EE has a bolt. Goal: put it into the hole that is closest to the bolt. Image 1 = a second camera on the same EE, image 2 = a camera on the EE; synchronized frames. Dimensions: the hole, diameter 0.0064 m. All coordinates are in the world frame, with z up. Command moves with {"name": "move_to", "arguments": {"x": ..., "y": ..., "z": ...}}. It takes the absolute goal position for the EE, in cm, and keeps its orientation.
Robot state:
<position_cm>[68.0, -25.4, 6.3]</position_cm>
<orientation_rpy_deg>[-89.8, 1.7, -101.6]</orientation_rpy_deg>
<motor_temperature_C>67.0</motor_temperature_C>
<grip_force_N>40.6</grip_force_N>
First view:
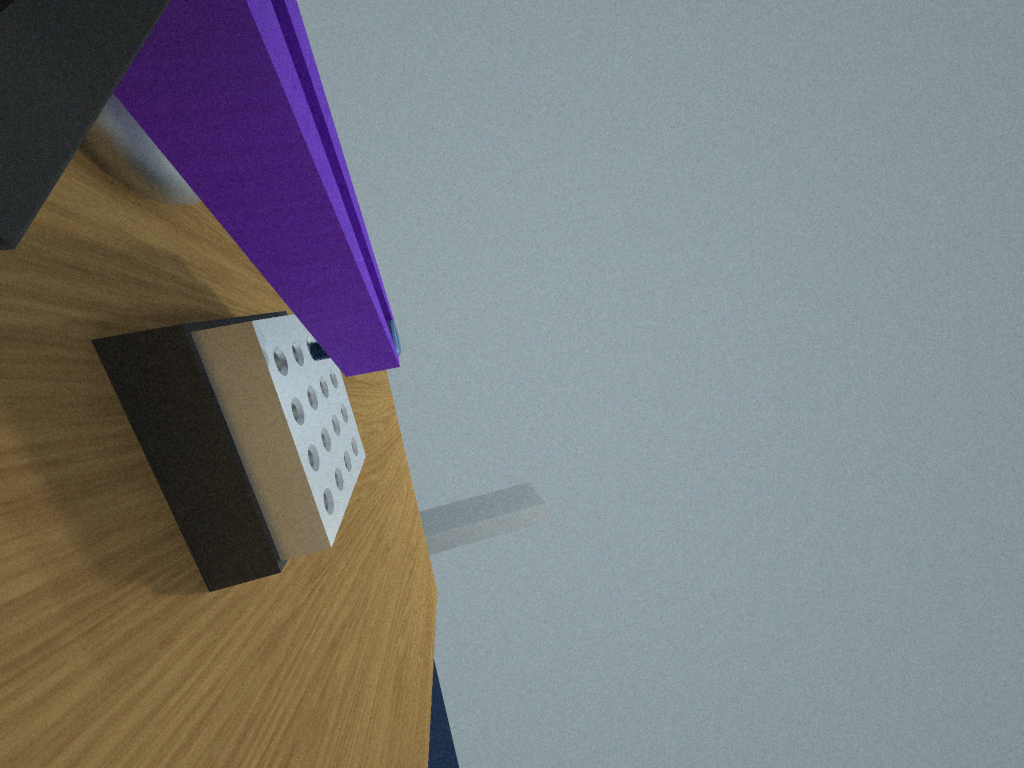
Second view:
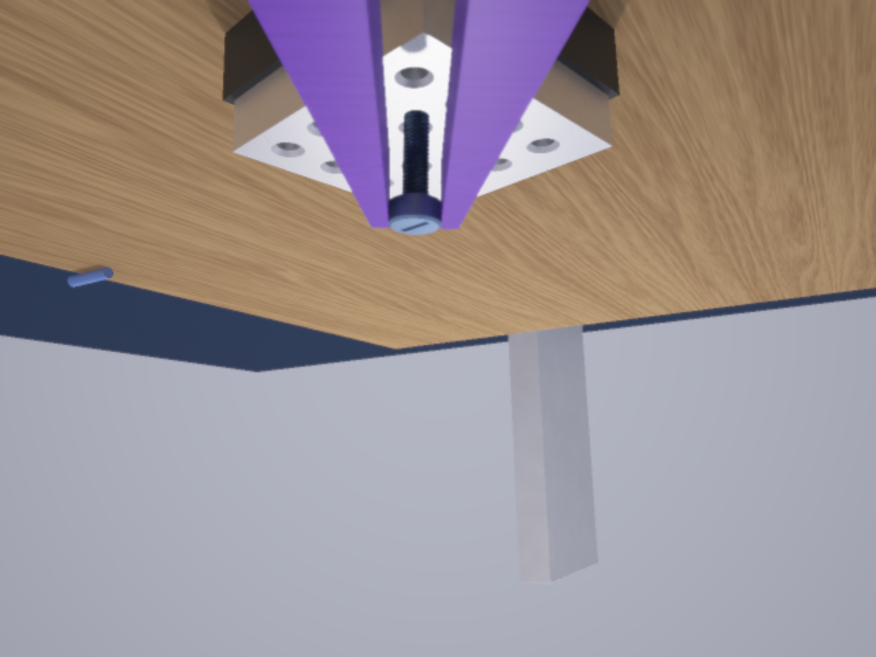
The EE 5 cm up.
{"name": "move_to", "arguments": {"x": 68.0, "y": -25.4, "z": 11.3}}
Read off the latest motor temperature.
67.0 C
